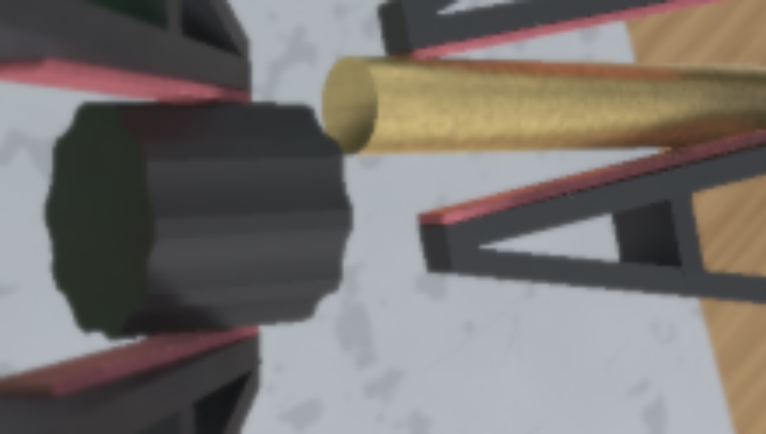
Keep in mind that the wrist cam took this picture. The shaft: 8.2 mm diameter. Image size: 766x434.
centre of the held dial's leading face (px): (288, 210)
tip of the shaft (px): (348, 105)
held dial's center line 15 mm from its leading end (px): (123, 218)
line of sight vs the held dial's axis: 56°
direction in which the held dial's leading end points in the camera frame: [0.79, -0.01, 0.61]
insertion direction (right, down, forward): [0.81, -0.01, 0.59]
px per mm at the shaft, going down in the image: 12.1
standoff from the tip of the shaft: 4.9 mm
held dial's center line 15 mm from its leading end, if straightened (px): (121, 218)
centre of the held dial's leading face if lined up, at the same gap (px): (299, 105)
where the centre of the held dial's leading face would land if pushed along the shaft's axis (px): (338, 208)
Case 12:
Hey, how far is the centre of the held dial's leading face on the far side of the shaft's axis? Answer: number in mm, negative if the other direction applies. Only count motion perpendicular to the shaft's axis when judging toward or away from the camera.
1.9
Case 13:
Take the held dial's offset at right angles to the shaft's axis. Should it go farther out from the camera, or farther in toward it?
Farther in toward the camera, 1.9 mm.
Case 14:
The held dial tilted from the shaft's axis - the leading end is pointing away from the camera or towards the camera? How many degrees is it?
away, 1°
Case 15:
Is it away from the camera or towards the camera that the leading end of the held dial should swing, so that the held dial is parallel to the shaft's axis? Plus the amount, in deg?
towards, 1°
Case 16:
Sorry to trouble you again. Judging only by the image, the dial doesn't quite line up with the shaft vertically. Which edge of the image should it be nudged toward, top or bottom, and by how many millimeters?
Top, 8.5 mm
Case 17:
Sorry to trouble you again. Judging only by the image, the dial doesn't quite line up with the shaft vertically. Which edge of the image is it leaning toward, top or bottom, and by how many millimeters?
Bottom, 8.5 mm
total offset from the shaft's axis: 8.7 mm
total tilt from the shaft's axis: 1°
